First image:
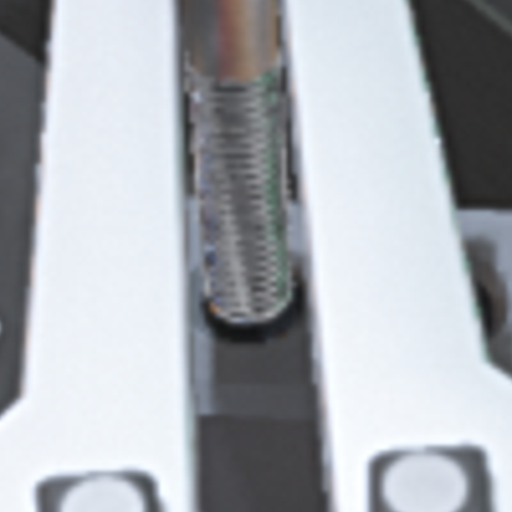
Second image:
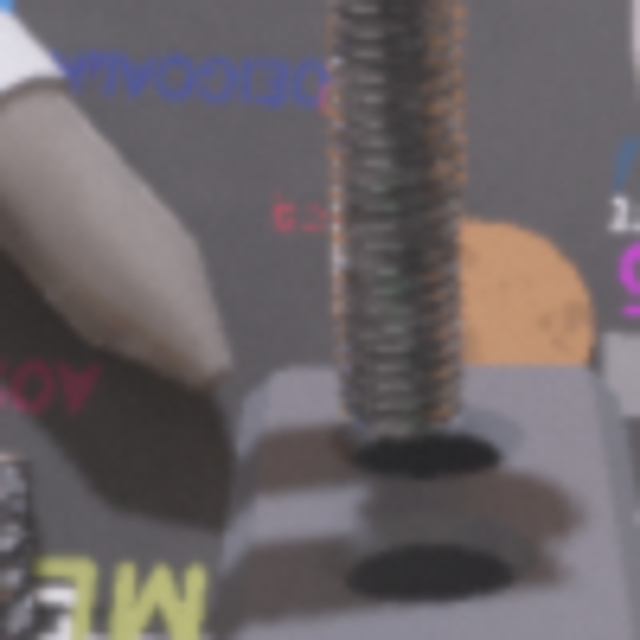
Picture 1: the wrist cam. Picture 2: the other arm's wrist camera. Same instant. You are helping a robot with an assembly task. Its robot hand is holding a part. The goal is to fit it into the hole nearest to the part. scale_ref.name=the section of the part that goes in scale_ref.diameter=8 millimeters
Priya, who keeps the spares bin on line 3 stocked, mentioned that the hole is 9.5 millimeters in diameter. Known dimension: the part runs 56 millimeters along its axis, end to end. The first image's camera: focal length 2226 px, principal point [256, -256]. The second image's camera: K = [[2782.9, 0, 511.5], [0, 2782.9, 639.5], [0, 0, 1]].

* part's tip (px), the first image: [249, 291]
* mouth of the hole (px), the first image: [251, 292]
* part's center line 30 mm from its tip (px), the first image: [232, 44]
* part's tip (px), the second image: [401, 413]
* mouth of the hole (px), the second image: [427, 439]
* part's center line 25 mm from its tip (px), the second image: [394, 15]
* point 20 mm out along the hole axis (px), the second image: [419, 124]
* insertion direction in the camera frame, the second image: [0.01, 0.89, 0.45]
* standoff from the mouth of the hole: 1.9 mm
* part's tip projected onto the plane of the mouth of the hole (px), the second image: [402, 441]
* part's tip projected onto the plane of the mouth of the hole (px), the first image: [251, 305]
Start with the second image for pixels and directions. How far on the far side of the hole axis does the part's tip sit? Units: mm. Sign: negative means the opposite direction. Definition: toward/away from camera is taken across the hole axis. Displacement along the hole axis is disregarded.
-0.3
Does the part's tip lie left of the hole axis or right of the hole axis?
left
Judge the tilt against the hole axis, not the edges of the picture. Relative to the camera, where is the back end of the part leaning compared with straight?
Toward the camera
